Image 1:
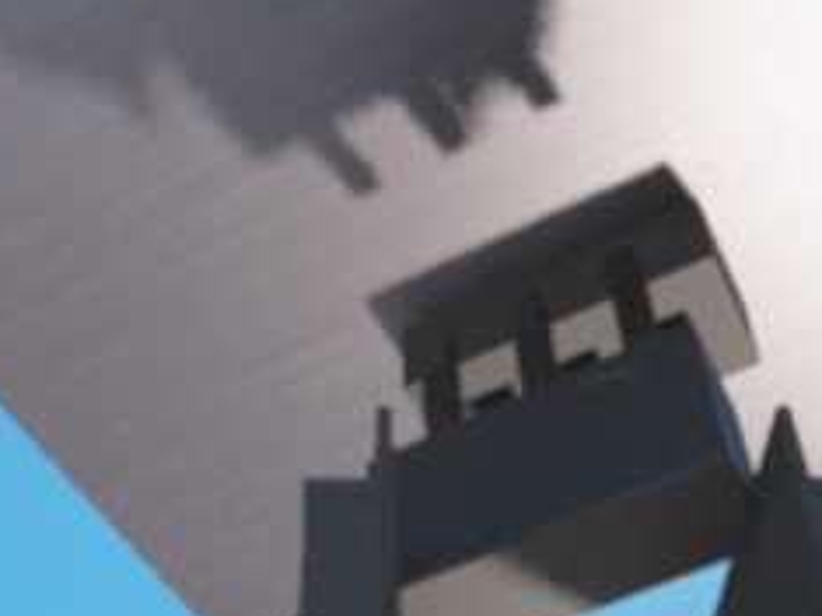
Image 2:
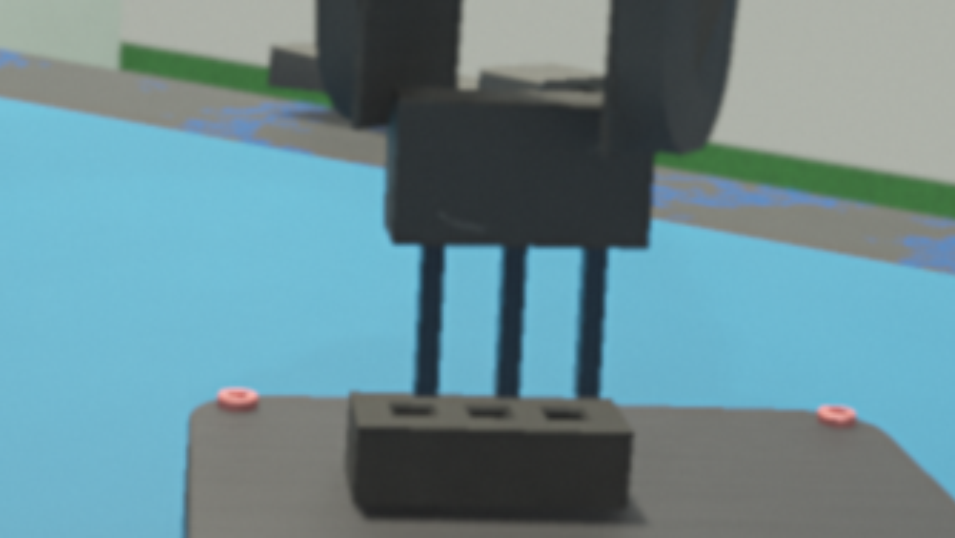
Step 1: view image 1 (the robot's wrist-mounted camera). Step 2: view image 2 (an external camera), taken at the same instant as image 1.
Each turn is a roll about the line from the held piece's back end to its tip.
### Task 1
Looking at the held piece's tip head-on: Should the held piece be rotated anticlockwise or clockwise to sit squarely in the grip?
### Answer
anticlockwise
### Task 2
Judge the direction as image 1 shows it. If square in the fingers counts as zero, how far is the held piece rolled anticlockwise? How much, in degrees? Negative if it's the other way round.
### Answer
30.4
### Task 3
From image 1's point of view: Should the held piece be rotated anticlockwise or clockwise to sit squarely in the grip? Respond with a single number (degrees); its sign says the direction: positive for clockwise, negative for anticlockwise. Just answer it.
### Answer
30.4
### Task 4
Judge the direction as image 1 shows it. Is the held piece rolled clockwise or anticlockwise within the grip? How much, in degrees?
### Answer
30.4° anticlockwise
